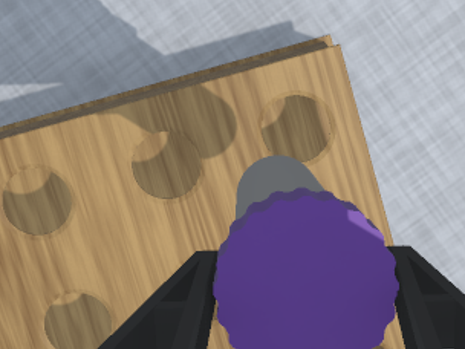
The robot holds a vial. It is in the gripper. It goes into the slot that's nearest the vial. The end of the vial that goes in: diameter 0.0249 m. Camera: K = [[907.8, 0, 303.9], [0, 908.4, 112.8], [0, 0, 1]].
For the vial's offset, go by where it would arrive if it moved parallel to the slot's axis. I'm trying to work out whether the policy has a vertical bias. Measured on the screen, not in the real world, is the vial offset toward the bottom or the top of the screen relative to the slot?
Bottom
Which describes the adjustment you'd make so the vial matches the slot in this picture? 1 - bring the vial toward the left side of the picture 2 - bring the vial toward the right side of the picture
2
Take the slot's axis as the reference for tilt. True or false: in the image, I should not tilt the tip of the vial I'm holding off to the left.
True
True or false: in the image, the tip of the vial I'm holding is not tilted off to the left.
False
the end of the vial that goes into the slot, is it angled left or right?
left
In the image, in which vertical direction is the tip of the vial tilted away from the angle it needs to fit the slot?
Down
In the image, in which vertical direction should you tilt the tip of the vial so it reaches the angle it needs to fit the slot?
Up
